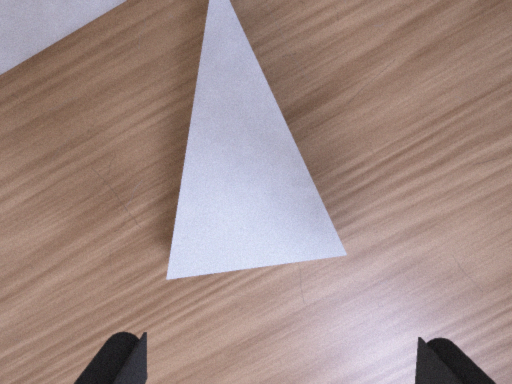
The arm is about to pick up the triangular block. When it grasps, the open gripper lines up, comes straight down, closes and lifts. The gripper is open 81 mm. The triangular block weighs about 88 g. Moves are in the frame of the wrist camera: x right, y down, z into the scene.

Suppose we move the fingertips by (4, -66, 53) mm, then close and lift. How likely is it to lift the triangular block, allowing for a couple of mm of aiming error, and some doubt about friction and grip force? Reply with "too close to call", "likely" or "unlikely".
too close to call
